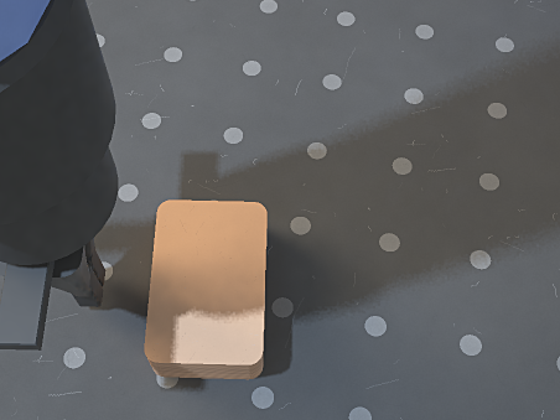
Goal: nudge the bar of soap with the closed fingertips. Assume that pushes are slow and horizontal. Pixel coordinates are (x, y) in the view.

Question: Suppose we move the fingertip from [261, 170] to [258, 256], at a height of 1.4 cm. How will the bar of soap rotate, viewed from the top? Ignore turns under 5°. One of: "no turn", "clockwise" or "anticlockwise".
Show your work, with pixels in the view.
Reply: In the view, it goes mostly down.
The center of mass is at [209, 288].
The push's line passes right of the center of mass.
Pushing down, right of the center of mass, turns it clockwise.
Answer: clockwise
